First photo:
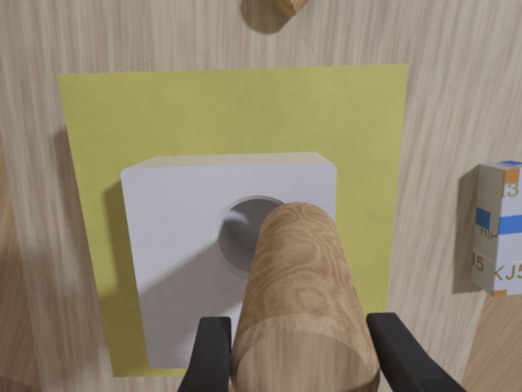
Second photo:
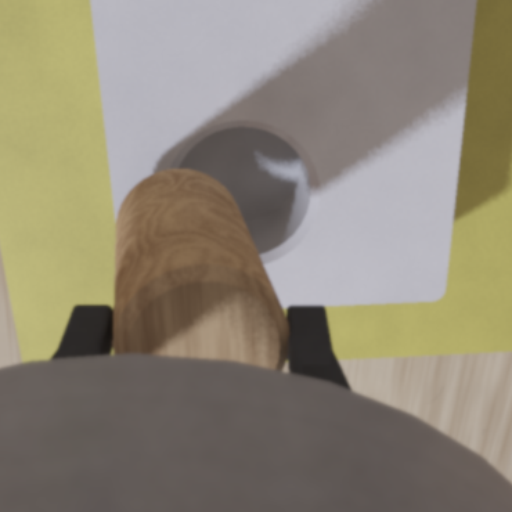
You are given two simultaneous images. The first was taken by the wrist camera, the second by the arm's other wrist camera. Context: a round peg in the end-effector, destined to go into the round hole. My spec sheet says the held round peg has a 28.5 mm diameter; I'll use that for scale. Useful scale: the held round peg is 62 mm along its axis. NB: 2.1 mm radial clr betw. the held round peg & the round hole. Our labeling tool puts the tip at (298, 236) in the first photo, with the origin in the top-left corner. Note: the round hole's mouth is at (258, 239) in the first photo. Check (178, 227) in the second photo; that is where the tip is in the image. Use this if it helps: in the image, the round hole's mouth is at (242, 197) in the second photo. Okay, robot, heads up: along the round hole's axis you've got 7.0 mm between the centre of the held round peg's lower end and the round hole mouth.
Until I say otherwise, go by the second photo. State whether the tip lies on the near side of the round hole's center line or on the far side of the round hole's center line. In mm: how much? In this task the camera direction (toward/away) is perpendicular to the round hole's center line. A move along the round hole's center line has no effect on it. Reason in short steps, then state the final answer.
The second photo: tip at (178, 227), round hole at (242, 197)
The first photo: tip at (298, 236), round hole at (258, 239)
Let g be the gap along the axis, d the offset away from the second photo's camera, and s the offset to the right in the second photo
s ≈ -15.0 mm
In the second photo it looks 5.1 mm out along the axis: 0.35 g + 0.93 d + 0.11 s = 5.1
In the first photo it looks -1.8 mm out along the axis: 0.39 g - 0.92 d + 0.02 s = -1.8
Solving: g = 7.0 mm, d = 4.6 mm
Answer: 4.6 mm to the far side
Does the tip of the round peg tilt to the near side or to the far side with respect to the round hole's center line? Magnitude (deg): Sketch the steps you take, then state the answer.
If it were straight, the round peg would be seen about 23° from end-on
It's seen about 19° from end-on
Its tail end leans 23 - 19 = 4° to the near side, so its tip points to the far side
Answer: 4° to the far side
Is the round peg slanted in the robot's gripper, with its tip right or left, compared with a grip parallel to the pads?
Left
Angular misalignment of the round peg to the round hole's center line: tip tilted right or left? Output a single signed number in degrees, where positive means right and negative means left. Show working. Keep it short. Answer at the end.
Tip at (178, 227)
50 mm back along its center line: (197, 320)
If it were straight, that would be at (170, 338)
The difference has a component of 28.1 px right
At about 5.82 px/mm, that's 28.1 / 5.82 = 4.8 mm
Its tail end leans asin(4.8 / 50) = 6° that way, so its tip points left
Answer: -6
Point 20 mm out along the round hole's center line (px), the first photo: (257, 263)
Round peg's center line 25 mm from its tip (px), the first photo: (299, 273)
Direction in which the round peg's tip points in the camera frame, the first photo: [0.10, -0.32, 0.94]
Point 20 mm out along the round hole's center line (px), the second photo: (246, 230)
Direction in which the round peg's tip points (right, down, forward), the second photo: [-0.17, -0.41, 0.89]
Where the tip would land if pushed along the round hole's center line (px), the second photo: (179, 216)
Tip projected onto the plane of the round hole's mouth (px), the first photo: (295, 229)
